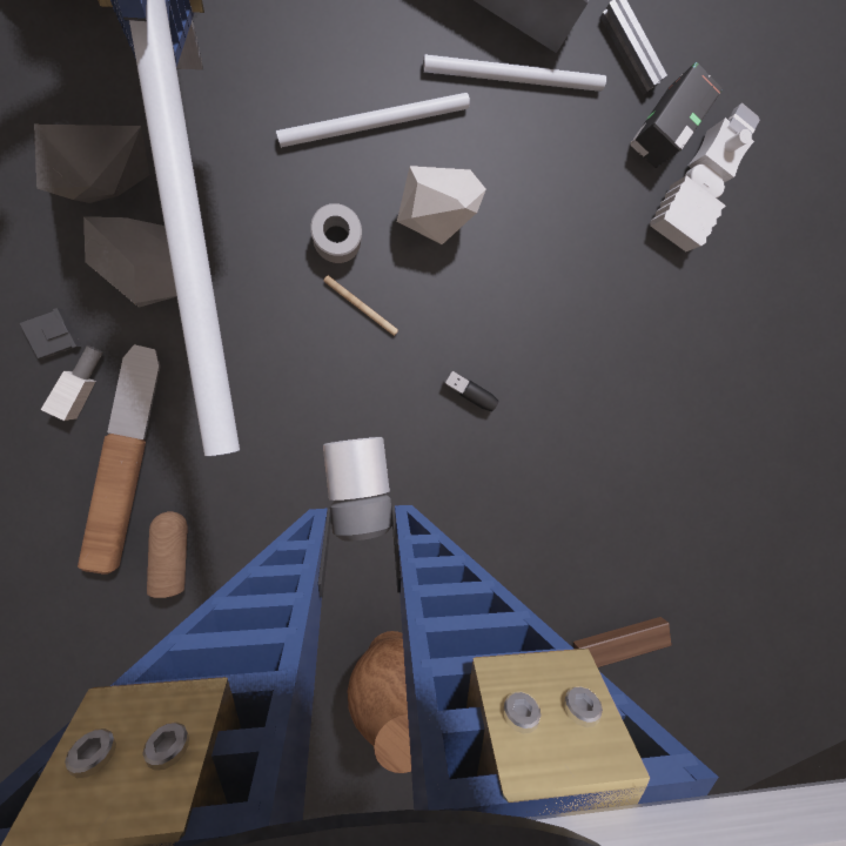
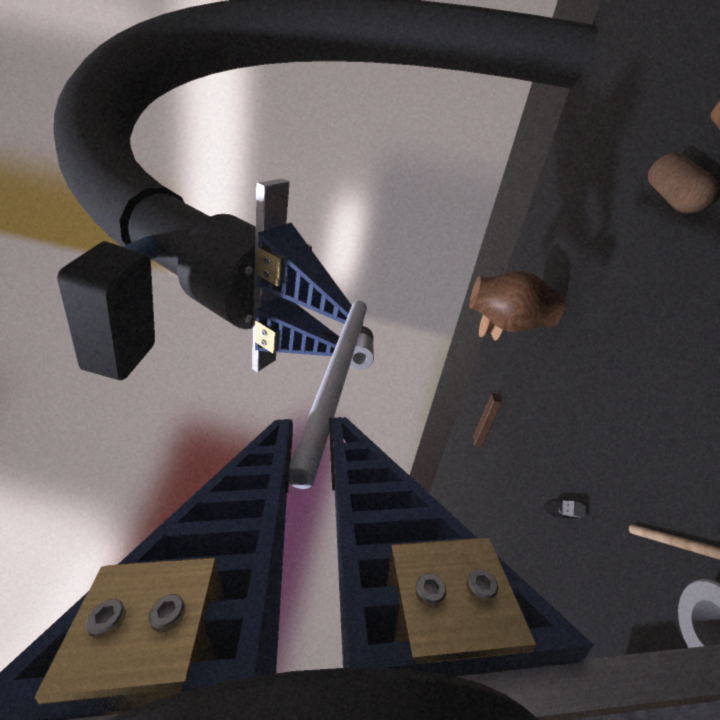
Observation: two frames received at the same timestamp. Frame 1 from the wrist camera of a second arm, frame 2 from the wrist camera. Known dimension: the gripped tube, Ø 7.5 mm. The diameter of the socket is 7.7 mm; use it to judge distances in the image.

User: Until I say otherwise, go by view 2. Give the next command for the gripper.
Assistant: Tilt the gripped tube's rear end 7 deg to the right and 3 deg further from the camera, pivoting on its tip. Move the gripped tube 1.2 mm to the right and 30.6 mm further from the camera. Then guide it straight in.
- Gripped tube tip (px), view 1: x=222, y=452
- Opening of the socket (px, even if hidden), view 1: x=353, y=440
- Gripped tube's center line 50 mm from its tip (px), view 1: x=185, y=233
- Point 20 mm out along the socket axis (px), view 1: x=344, y=363
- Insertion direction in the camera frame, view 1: [0.12, 0.99, -0.05]
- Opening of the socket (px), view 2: x=359, y=358
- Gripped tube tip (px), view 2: x=359, y=307
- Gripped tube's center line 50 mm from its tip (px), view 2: x=340, y=361
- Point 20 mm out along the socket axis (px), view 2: x=358, y=381
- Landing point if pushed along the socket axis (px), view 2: x=359, y=307
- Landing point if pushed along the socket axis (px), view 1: x=222, y=455
